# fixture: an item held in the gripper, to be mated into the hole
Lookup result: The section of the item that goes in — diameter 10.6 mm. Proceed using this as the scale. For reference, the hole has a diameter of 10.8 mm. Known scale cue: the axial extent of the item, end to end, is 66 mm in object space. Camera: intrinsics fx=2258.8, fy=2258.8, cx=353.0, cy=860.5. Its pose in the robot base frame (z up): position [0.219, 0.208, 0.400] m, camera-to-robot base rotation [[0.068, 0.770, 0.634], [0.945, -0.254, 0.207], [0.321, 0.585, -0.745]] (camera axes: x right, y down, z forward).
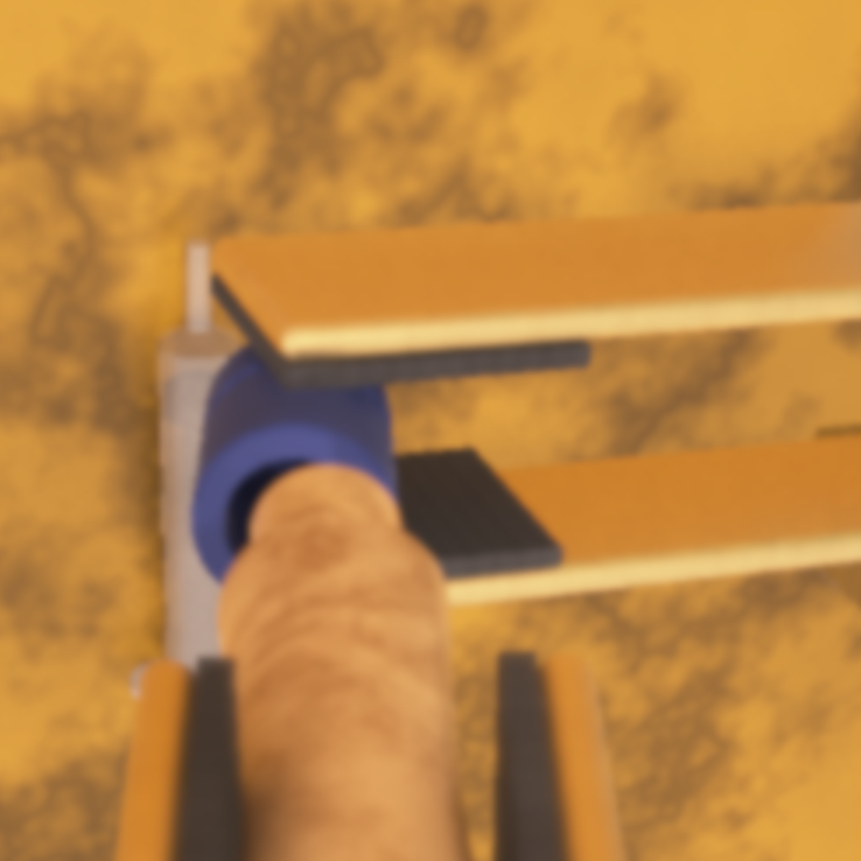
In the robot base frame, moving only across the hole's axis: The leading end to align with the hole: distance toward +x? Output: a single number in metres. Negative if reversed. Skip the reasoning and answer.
0.0043
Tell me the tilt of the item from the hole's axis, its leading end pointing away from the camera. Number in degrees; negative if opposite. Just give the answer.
-2.9
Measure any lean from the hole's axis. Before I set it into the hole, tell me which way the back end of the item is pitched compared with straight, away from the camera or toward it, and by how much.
Away from the camera by 2.9°
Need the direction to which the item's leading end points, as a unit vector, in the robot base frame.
[0.08, 0.27, -0.96]
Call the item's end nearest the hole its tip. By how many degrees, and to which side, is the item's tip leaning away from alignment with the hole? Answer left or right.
2.5 degrees, left
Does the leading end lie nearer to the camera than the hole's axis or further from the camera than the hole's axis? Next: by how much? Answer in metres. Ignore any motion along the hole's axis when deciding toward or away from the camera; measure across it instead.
nearer, 0.0046 m
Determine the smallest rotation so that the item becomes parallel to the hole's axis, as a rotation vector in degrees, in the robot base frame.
[2, -3, -1]
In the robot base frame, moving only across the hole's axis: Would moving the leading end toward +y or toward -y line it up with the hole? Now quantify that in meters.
-y, 0.0029 m
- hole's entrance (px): (293, 524)
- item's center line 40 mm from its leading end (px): (354, 847)
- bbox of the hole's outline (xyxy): [223, 458, 363, 589]
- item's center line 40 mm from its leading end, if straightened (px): (324, 817)
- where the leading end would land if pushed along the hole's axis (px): (326, 469)
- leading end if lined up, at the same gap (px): (291, 589)
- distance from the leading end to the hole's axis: 0.0052 m
